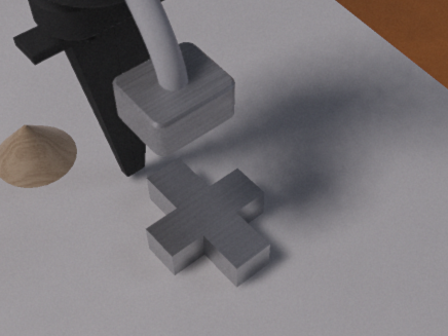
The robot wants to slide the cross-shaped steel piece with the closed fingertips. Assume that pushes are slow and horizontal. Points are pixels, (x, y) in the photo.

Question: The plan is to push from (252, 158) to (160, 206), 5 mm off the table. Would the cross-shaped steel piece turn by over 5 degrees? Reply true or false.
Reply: true
